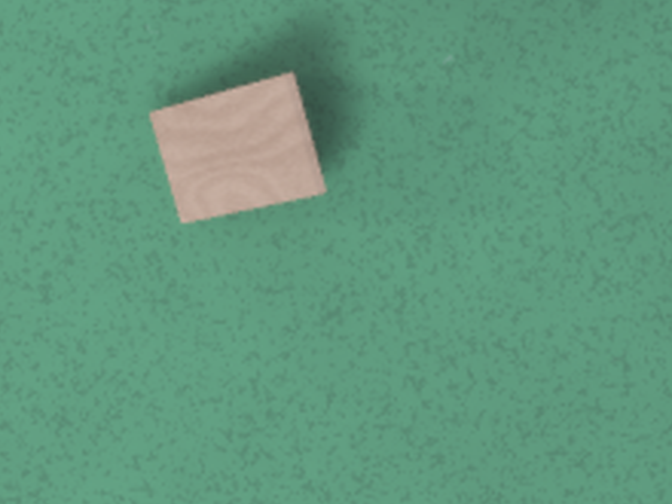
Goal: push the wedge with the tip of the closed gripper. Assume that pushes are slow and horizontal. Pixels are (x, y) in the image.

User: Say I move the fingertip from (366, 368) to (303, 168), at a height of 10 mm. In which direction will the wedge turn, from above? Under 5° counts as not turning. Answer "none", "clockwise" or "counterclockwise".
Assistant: counterclockwise
